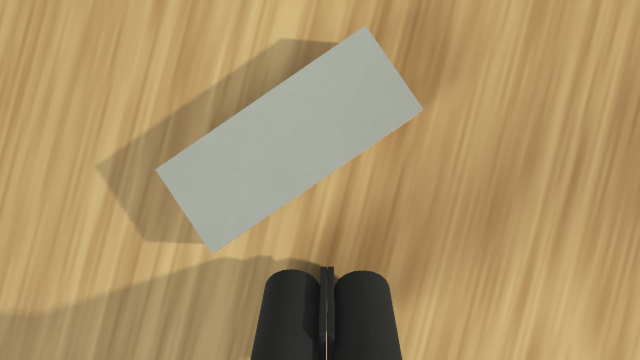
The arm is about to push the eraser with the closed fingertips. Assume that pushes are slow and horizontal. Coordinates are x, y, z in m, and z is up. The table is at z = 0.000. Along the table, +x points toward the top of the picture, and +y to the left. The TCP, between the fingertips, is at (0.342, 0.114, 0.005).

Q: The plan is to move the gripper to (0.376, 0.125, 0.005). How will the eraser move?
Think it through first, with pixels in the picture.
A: The push goes from (327, 294) to (281, 150).
In the picture, it goes mostly up.
The center of mass is at (291, 142).
The push's line passes left of the center of mass.
Pushing up, left of the center of mass, turns it clockwise.
Answer: It slides, and turns clockwise by about 35° (seen from above).

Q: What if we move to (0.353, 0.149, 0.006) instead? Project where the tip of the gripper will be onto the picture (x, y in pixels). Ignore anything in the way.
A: (180, 245)

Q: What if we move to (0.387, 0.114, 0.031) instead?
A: (326, 73)

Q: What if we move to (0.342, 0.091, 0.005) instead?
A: (424, 295)

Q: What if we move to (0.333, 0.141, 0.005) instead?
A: (212, 331)
